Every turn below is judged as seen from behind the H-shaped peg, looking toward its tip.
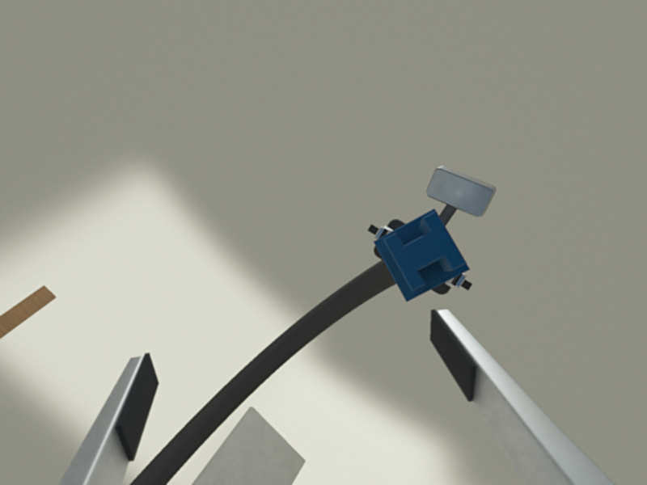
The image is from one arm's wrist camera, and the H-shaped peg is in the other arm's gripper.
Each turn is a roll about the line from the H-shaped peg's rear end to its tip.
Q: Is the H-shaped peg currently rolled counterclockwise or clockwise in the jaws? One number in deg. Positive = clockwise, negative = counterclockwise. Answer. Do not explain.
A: -30
